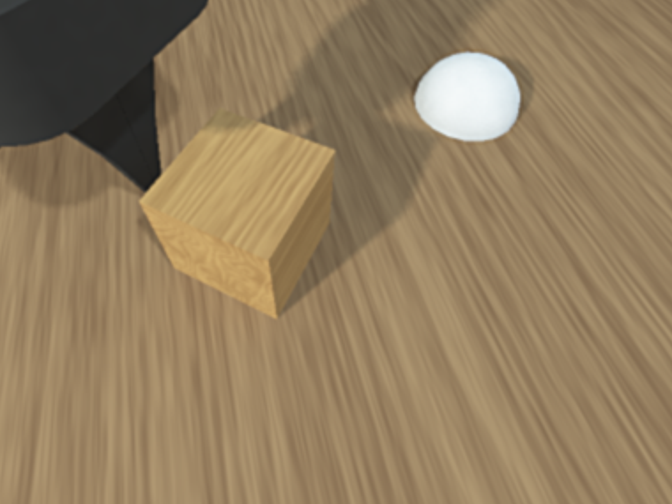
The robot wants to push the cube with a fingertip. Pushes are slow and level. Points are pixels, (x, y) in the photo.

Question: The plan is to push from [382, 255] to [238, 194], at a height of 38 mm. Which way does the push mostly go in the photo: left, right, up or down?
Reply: left

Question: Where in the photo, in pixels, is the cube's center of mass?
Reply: [248, 213]

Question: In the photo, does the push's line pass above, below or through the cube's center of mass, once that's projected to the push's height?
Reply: Through it

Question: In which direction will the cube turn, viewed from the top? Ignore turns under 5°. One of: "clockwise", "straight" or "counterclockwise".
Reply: straight
